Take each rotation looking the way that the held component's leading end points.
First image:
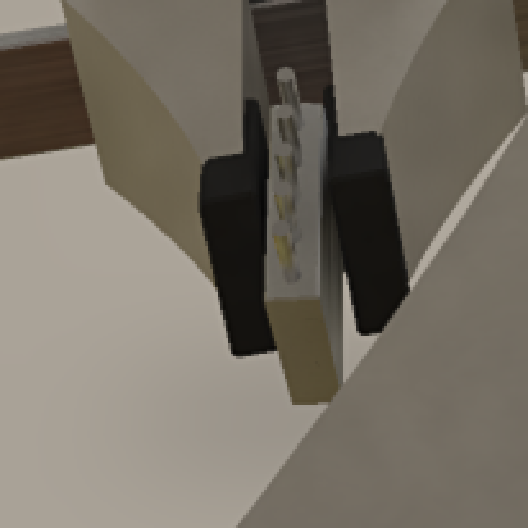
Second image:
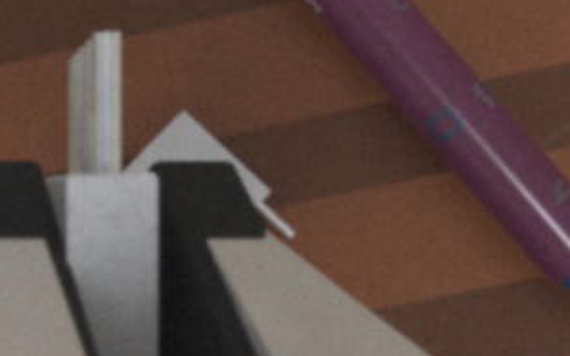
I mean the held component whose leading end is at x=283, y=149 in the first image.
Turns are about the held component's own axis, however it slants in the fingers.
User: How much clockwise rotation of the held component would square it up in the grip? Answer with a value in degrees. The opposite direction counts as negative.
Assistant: 7
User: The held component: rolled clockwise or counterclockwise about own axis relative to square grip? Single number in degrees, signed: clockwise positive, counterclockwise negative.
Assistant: -7
